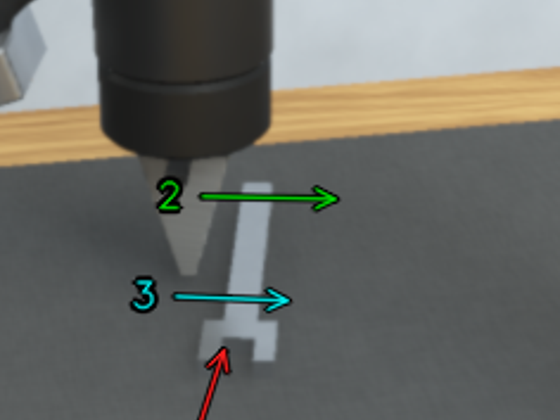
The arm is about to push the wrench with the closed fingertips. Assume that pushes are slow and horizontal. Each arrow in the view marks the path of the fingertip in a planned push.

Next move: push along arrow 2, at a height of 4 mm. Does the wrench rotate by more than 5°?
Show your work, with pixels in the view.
The push goes from (202, 196) to (334, 199).
In the view, it goes mostly right.
The center of mass is at (246, 279).
The push's line passes above the center of mass.
Pushing right, above the center of mass, turns it clockwise.
Answer: Yes
